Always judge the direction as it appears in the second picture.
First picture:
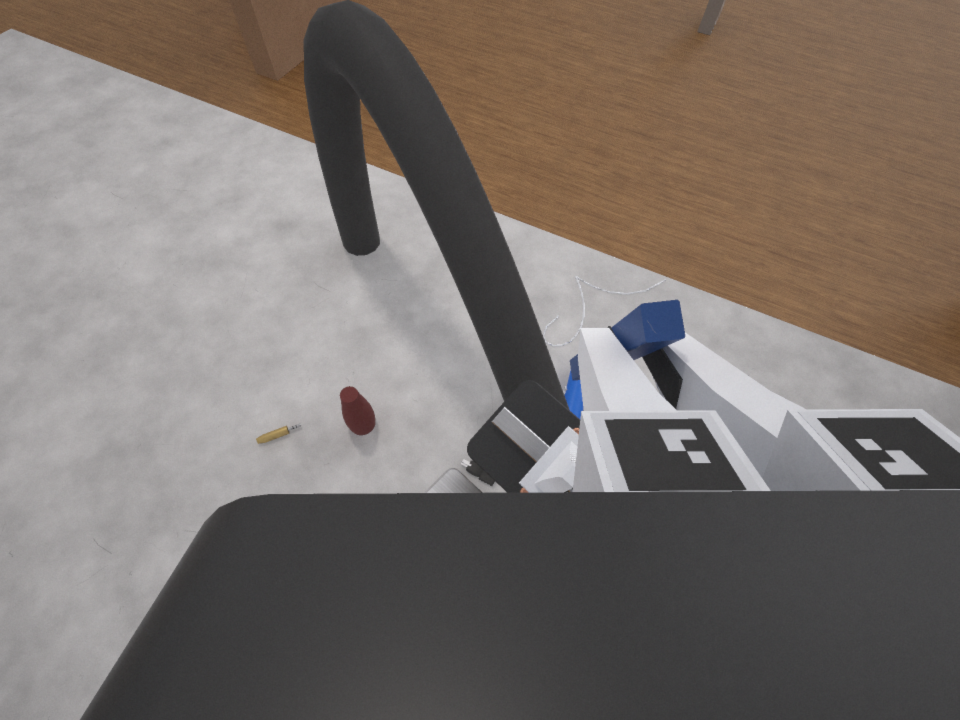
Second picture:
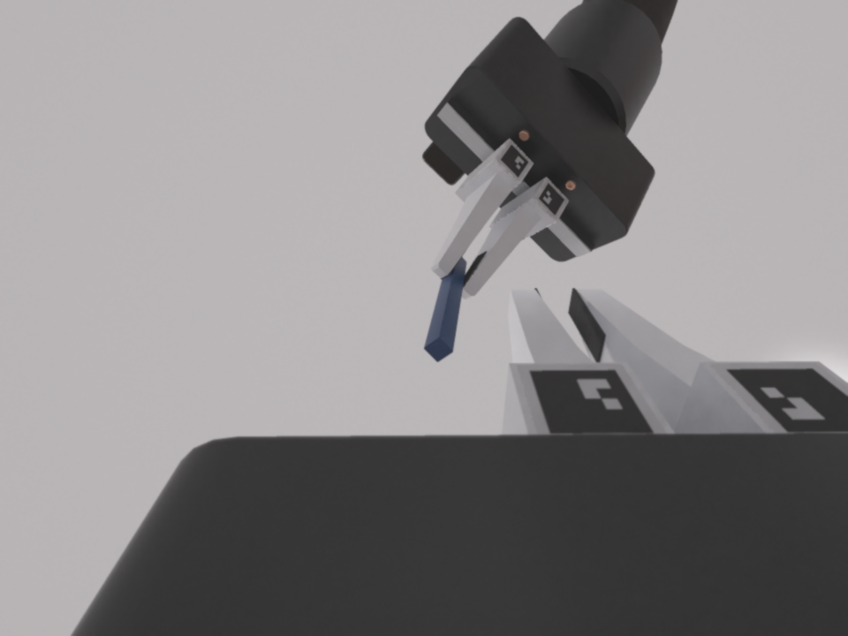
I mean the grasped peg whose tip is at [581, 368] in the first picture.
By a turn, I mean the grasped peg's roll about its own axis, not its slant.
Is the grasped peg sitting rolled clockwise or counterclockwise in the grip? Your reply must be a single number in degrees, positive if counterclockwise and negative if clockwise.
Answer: -6
